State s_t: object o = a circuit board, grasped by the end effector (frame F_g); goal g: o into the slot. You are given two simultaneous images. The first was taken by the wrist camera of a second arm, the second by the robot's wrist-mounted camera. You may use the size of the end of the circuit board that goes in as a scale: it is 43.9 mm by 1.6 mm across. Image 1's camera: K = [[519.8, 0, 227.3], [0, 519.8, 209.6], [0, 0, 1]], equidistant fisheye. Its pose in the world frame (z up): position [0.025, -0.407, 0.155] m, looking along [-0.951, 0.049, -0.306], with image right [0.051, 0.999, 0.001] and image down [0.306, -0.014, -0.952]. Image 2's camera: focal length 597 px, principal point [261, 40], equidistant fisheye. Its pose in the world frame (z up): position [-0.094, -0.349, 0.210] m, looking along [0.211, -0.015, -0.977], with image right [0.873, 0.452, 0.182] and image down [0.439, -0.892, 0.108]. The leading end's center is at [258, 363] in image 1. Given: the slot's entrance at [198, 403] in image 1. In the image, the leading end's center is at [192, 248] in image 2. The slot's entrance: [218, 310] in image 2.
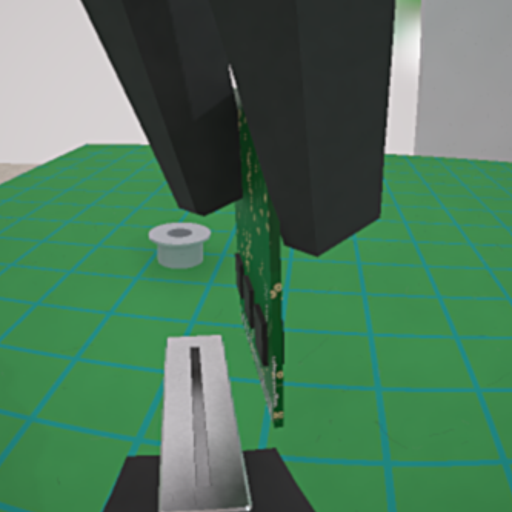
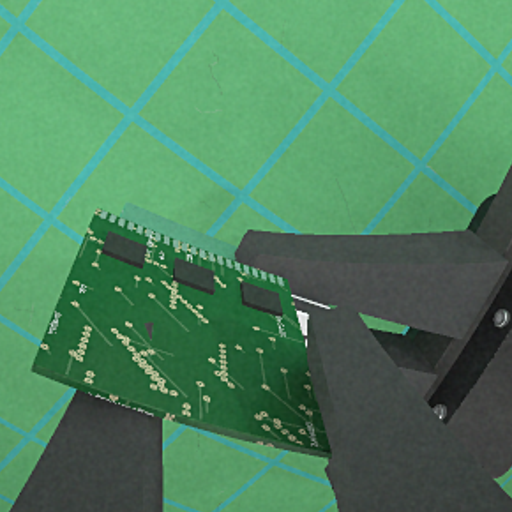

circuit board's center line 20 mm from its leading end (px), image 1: [254, 270]
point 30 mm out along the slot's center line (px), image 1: [189, 245]
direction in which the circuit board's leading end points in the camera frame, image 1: [0.06, 0.97, 0.24]
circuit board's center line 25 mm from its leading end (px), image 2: [190, 312]
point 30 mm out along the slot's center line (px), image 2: [224, 392]
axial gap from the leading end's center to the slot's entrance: 1.0 mm
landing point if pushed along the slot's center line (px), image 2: [192, 246]
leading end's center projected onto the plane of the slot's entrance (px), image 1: [258, 367]
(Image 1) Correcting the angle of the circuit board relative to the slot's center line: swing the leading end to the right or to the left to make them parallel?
left
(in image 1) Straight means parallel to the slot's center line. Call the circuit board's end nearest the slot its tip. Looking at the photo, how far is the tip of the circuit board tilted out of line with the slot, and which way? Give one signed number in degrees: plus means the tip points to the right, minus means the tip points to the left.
2°
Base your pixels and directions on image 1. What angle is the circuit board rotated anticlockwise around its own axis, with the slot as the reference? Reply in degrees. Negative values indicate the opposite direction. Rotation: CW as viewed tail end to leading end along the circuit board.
1
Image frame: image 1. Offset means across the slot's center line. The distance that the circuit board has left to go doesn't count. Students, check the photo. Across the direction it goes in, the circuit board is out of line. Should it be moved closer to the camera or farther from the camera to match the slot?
Closer
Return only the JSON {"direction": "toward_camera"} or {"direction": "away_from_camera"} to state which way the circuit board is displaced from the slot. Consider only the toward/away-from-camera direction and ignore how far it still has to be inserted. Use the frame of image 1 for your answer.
{"direction": "away_from_camera"}
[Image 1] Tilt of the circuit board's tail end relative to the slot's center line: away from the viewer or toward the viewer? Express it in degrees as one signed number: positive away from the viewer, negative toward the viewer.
-1
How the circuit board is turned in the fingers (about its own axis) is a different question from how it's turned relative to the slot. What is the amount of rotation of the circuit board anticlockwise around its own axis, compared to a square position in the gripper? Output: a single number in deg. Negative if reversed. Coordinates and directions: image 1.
-27
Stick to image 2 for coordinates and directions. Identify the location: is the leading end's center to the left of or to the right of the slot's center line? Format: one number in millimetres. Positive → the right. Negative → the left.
-5.2
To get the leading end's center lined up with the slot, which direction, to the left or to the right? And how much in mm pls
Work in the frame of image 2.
5.2 mm right
